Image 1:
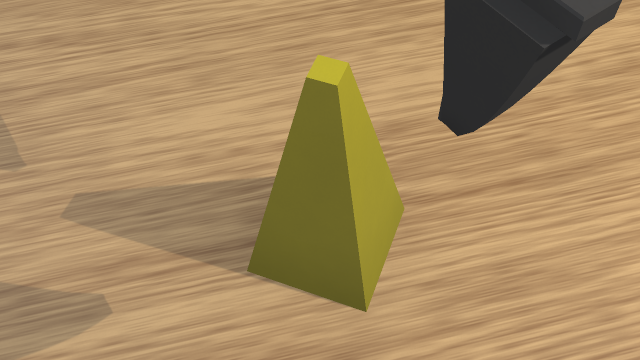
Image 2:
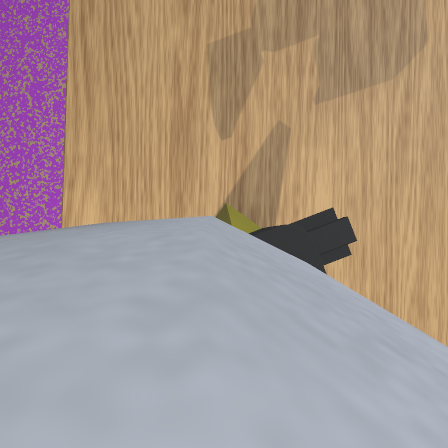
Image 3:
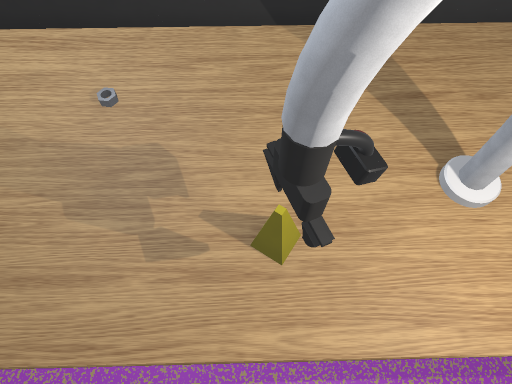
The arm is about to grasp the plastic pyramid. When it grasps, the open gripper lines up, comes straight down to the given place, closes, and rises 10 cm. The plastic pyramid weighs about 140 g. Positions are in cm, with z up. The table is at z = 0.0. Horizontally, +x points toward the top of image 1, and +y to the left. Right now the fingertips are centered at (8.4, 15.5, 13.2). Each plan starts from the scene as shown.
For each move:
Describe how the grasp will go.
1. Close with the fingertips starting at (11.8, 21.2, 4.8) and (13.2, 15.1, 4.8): The fingers miss it, and close on air.
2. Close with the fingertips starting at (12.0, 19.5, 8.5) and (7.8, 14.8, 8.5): It's held firmly, and lifts cleanly.
